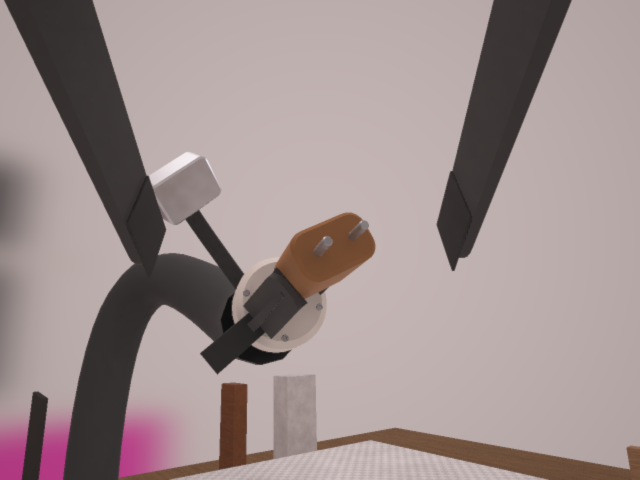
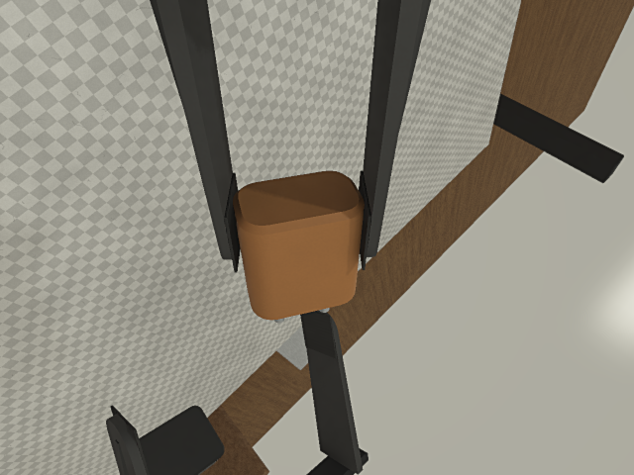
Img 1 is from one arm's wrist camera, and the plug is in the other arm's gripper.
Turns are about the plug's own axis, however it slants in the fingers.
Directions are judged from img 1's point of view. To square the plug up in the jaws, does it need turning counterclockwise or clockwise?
counterclockwise
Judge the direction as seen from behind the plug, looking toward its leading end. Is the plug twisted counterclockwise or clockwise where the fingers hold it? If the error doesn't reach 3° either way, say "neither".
counterclockwise
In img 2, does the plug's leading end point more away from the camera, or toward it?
away
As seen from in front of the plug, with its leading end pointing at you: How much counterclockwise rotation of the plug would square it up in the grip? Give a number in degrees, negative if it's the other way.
14.1
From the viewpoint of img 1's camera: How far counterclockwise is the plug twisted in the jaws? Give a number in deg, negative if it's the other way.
-14.1
